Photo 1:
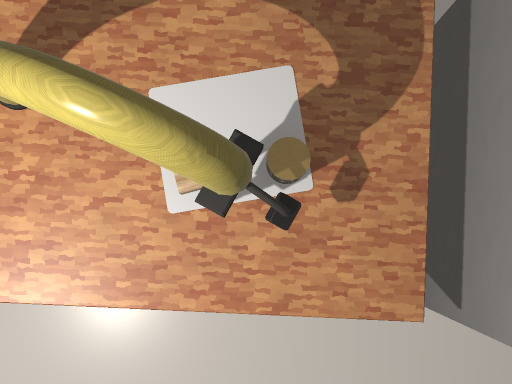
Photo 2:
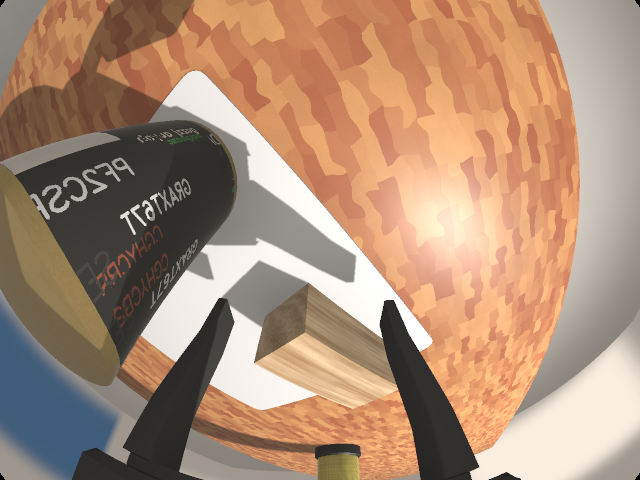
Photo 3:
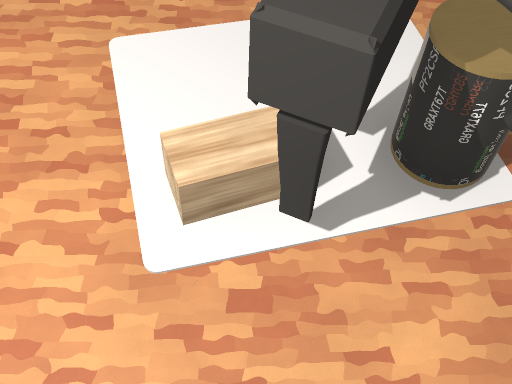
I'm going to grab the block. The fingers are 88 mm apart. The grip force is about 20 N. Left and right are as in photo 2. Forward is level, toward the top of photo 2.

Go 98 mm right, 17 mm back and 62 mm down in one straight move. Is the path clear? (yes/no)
no
